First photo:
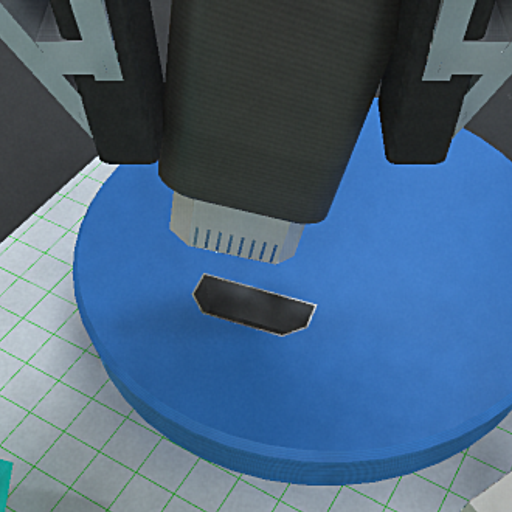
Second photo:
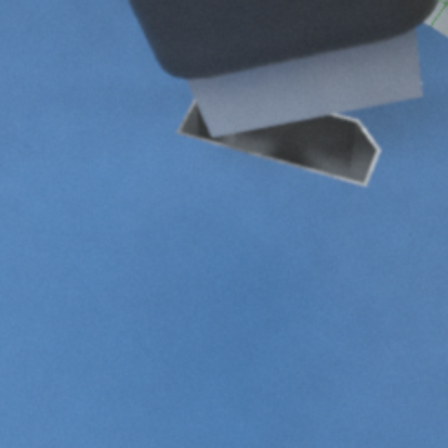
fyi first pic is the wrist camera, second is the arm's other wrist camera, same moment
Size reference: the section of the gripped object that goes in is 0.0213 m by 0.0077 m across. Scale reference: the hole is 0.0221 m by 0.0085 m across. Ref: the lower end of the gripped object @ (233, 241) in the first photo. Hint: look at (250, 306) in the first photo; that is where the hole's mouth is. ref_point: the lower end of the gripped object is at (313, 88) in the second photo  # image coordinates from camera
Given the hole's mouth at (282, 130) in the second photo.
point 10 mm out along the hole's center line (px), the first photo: (248, 264)
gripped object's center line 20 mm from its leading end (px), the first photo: (261, 120)
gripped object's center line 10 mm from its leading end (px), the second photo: (292, 10)
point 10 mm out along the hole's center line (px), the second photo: (286, 59)
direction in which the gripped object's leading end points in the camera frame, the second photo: [0.26, 0.34, 0.90]
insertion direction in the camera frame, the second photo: [0.00, 0.43, 0.90]
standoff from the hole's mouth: 11 mm
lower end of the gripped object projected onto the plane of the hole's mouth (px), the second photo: (306, 163)
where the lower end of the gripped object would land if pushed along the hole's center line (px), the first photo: (237, 286)
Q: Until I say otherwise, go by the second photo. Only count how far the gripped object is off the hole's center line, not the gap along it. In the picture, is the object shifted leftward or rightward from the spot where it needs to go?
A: It's shifted rightward.
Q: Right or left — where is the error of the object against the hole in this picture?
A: Right
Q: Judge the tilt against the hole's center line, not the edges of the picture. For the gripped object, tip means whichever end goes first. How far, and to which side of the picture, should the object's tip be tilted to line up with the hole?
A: 15° to the left
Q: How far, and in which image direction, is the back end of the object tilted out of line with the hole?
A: 15° to the left
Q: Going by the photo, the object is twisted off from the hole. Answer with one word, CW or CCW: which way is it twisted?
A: CCW
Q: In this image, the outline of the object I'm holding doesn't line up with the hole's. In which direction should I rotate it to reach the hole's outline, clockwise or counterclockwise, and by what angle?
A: Clockwise, 20°.
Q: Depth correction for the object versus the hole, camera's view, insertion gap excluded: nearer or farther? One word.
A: farther
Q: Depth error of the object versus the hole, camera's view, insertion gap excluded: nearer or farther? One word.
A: nearer
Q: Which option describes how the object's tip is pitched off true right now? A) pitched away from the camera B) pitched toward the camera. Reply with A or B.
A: A
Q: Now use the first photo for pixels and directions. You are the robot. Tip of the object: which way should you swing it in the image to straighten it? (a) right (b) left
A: a
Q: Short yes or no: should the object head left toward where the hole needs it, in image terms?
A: No
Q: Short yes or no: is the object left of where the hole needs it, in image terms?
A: Yes
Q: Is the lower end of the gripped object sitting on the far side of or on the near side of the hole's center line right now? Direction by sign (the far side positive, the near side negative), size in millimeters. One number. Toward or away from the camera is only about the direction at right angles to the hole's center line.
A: 5
